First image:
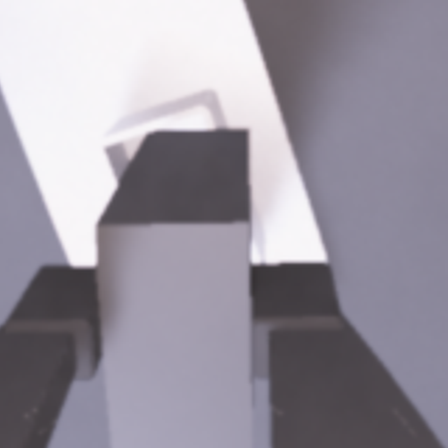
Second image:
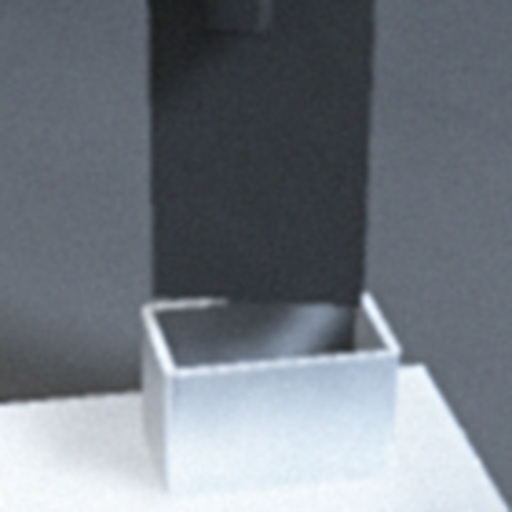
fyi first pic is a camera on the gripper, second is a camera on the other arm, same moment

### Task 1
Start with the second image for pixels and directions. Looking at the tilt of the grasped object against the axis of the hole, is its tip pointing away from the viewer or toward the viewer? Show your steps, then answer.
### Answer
Tip at (262, 277)
30 mm back along its center line: (264, 87)
If it were straight, that would be at (266, 90)
The difference has a component of 2.6 px away from the viewer
At about 2.63 px/mm, that's 2.6 / 2.63 = 1.0 mm
Its rear end leans asin(1.0 / 30) = 2° that way, so its tip points toward the viewer
Answer: Toward
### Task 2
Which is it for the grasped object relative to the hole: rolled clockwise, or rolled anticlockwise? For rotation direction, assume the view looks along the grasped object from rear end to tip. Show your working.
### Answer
Across its tip, its midline runs from (159, 272) to (365, 281)
Matched to the hole, that would run from (160, 285) to (362, 268)
So it's rolled about 17° clockwise
Answer: Clockwise
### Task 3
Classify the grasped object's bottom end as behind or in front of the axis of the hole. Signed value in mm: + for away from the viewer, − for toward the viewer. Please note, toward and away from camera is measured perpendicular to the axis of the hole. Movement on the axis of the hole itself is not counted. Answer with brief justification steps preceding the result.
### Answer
The second image: tip at (262, 277), hole at (269, 329)
The first image: tip at (201, 214), hole at (180, 212)
Let g be the gap along the axis, d the offset away from the second image's camera, and s the offset to the right in the second image
s ≈ -1.2 mm
In the second image it looks 7.9 mm out along the axis: 0.88 g + 0.47 d = 7.9
In the first image it looks 3.6 mm across the axis (right is positive): 0.9 d + 0.43 s = 3.6
Solving: g = 6.5 mm, d = 4.6 mm
Answer: +4.6
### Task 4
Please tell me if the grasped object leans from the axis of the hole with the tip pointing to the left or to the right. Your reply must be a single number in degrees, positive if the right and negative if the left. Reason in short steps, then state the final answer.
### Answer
Tip at (262, 277)
30 mm back along its center line: (264, 87)
If it were straight, that would be at (266, 90)
The difference has a component of 2.1 px to the left
At about 6.95 px/mm, that's 2.1 / 6.95 = 0.3 mm
Its rear end leans asin(0.3 / 30) = 1° that way, so its tip points to the right
Answer: +1
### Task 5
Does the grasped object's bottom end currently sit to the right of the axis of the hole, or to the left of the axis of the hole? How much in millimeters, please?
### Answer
1.2 mm left
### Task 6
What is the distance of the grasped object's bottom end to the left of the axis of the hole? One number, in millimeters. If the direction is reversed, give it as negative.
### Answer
+1.2
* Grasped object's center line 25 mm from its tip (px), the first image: (192, 259)
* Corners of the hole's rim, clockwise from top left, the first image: (101, 146), (201, 113), (258, 276), (161, 304)
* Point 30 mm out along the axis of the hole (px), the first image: (160, 267)
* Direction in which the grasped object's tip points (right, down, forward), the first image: [0.00, -0.37, 0.93]
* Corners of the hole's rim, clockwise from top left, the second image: (150, 309), (357, 291), (391, 350), (174, 370)
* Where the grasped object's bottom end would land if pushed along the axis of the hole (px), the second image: (261, 315)
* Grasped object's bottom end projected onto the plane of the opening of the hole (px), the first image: (204, 204)
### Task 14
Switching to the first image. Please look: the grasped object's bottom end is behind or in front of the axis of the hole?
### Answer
In front
